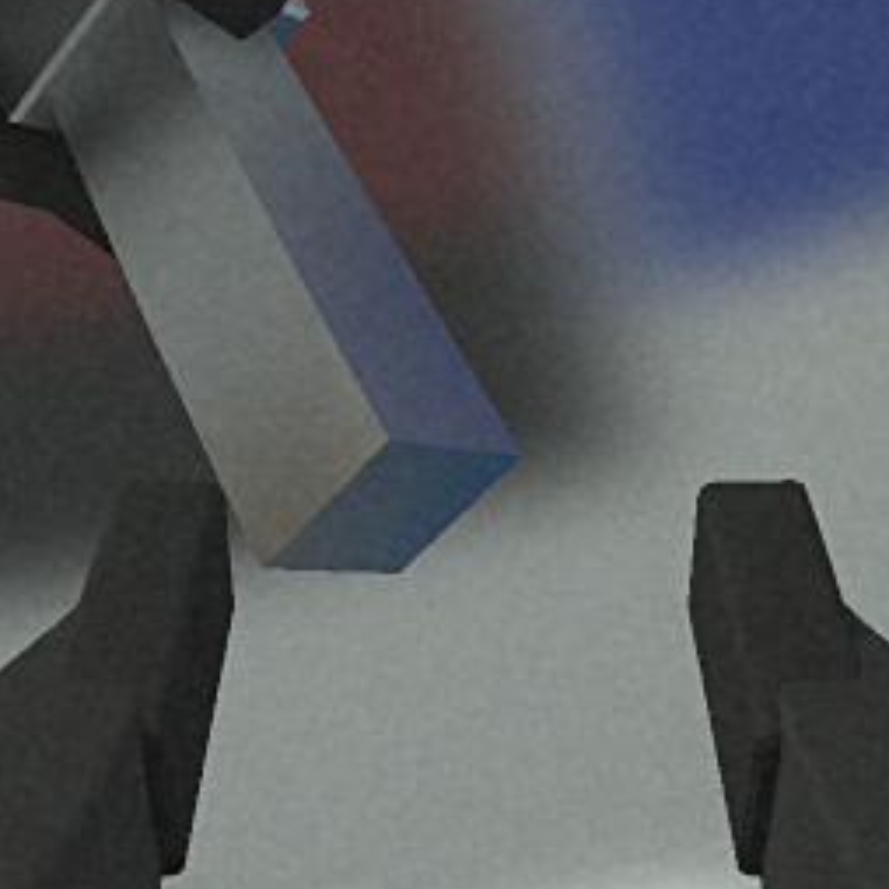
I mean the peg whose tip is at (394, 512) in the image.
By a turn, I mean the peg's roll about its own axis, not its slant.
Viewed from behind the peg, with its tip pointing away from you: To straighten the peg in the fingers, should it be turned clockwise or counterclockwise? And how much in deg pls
14.4 deg clockwise
